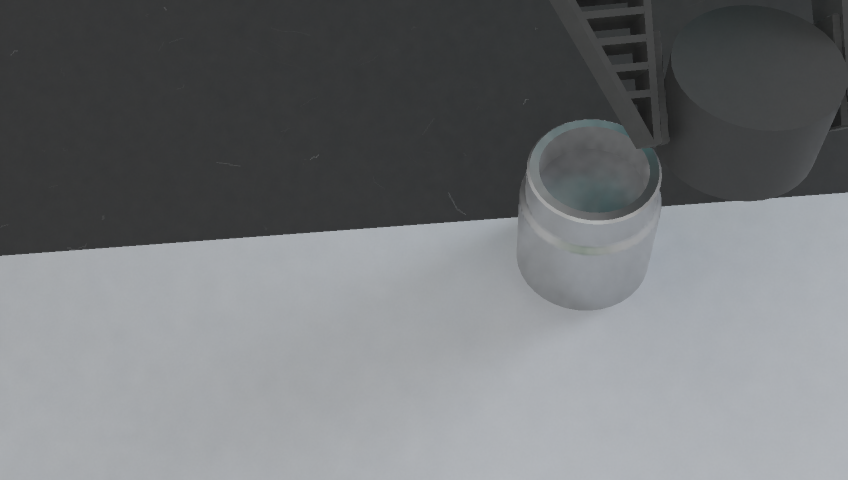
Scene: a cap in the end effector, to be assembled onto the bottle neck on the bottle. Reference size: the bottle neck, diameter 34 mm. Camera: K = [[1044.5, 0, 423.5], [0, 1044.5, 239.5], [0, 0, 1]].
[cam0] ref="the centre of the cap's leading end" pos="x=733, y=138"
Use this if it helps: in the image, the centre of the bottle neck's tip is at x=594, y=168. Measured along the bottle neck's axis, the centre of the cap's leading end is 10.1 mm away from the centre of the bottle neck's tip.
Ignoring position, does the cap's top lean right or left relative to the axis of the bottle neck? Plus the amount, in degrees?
1 deg right

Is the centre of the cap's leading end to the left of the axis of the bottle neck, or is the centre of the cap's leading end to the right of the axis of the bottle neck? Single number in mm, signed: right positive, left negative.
32

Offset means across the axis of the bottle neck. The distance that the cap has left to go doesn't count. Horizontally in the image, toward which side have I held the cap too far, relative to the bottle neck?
The right.

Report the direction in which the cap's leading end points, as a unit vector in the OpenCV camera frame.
[0.02, 0.57, 0.82]

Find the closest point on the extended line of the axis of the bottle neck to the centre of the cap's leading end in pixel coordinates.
x=597, y=142

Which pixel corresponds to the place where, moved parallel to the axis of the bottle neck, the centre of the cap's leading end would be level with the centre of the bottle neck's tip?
x=725, y=164

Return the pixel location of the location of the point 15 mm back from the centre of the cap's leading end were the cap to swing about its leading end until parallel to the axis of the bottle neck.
x=746, y=96
